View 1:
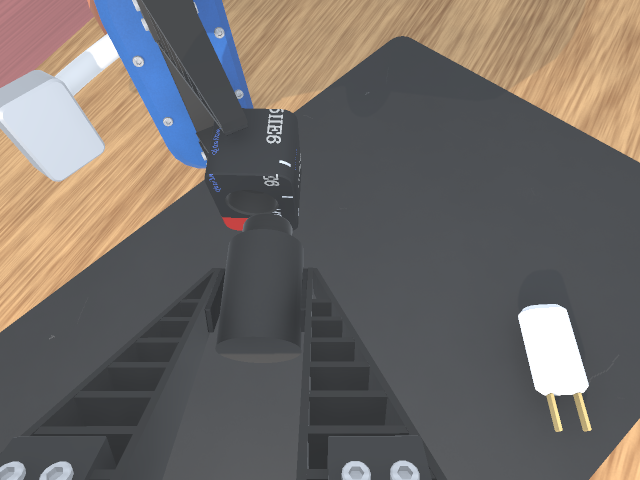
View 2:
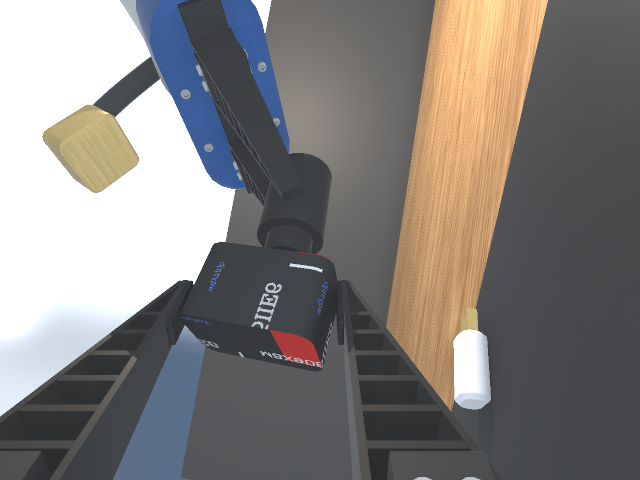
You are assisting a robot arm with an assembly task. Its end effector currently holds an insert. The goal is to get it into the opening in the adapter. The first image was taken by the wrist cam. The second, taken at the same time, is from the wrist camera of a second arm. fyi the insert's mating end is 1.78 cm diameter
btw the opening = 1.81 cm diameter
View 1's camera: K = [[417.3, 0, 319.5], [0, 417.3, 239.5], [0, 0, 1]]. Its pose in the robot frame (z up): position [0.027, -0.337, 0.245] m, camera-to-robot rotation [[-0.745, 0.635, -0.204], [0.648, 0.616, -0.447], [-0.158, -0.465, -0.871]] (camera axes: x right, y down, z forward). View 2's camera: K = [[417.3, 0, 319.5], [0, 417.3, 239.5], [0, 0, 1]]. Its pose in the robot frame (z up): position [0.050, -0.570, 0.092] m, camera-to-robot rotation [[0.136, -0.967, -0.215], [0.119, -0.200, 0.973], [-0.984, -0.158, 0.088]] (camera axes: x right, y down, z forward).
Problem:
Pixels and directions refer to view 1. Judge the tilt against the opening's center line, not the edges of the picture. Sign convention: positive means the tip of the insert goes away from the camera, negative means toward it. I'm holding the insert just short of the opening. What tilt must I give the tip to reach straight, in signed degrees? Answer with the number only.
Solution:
-8.1
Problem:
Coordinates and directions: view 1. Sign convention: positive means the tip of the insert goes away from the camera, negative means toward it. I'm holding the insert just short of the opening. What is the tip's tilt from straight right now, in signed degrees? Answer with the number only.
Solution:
8.1
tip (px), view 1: (268, 226)
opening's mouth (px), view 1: (252, 203)
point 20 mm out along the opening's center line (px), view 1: (246, 253)
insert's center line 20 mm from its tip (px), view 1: (264, 275)
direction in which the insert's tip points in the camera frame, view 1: [-0.01, -0.85, 0.53]
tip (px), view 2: (285, 259)
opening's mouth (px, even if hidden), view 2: (271, 269)
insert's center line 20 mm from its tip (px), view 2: (293, 219)
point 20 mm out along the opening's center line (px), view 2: (287, 225)
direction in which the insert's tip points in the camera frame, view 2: [-0.11, 0.78, -0.61]
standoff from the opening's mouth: 8.6 mm
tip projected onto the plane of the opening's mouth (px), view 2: (279, 279)
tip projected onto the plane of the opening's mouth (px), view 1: (269, 206)
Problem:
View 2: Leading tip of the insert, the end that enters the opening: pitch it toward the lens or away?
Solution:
Away
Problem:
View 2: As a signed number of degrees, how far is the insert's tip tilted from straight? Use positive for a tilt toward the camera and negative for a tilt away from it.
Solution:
+5.1°
